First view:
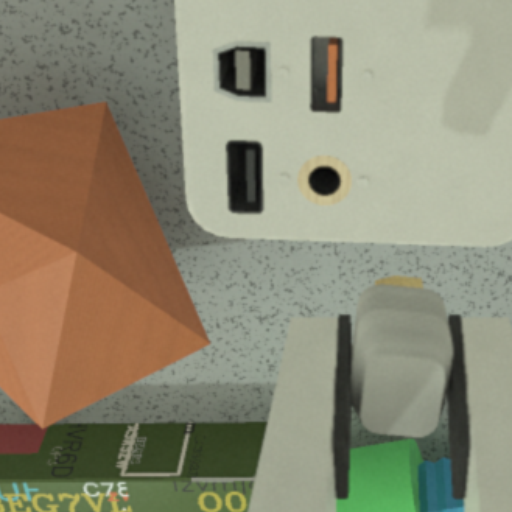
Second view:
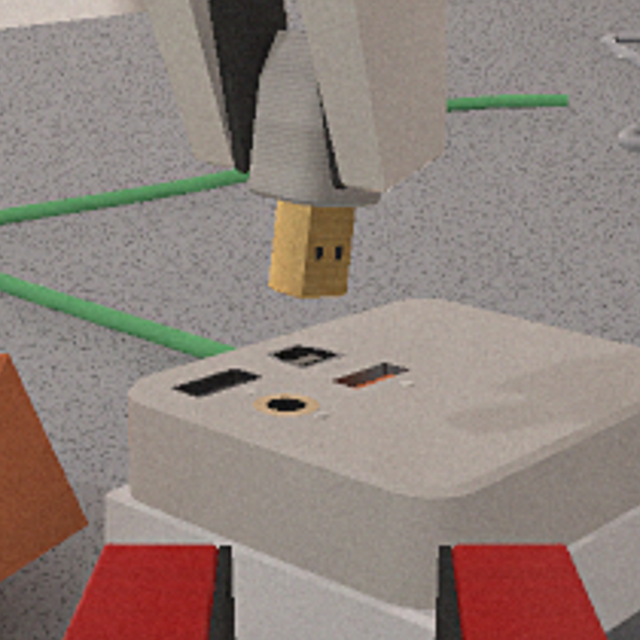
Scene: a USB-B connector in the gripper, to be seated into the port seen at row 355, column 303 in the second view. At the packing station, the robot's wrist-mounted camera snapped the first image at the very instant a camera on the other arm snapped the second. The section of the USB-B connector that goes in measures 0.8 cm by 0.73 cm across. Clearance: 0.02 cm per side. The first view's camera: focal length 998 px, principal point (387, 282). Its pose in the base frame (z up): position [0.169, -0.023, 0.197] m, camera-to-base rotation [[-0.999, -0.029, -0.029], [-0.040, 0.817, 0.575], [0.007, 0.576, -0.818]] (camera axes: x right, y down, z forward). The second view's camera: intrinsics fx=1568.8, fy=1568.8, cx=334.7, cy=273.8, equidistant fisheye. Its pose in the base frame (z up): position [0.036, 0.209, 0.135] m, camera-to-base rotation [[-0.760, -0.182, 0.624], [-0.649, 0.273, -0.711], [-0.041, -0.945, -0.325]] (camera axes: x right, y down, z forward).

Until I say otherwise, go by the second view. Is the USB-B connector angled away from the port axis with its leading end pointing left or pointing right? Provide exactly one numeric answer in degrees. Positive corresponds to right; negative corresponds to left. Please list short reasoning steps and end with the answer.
Leading end at (303, 292)
20 mm back along its center line: (320, 136)
If it were straight, that would be at (307, 137)
The difference has a component of 13.3 px right
At about 8.01 px/mm, that's 13.3 / 8.01 = 1.7 mm
Its rear end leans asin(1.7 / 20) = 5° that way, so its leading end points left
Answer: -5

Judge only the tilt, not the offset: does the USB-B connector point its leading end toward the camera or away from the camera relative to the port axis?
toward

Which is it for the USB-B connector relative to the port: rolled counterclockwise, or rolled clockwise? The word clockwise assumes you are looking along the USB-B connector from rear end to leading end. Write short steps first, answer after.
Across its leading end, its midline runs from (284, 286) to (323, 298)
Matched to the port, that would run from (282, 286) to (325, 298)
So it's rolled about 4° clockwise
Answer: clockwise

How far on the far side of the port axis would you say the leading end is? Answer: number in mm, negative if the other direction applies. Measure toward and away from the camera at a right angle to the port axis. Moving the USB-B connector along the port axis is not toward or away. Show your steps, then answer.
The second view: leading end at (303, 292), port at (303, 355)
The first view: leading end at (395, 298), port at (242, 71)
Let g be the gap along the axis, d the offset away from the second view's camera, and s the offset to the right in the second view
s ≈ -0.1 mm
In the second view it looks 8.0 mm out along the axis: 0.95 g + 0.3 d = 8.0
In the first view it looks 35.1 mm across the axis (right is positive): -0.89 d + 0.46 s = 35.1
Solving: g = 20.9 mm, d = -39.5 mm
Answer: -39.5
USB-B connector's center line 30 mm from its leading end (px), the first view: (401, 387)
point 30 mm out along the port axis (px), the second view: (307, 165)
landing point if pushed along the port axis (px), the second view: (300, 446)
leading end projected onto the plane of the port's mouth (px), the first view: (393, 239)

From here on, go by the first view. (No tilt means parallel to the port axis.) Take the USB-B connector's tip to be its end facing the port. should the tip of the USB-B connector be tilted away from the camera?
no

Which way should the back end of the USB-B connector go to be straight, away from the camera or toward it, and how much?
Away from the camera, 7 degrees.
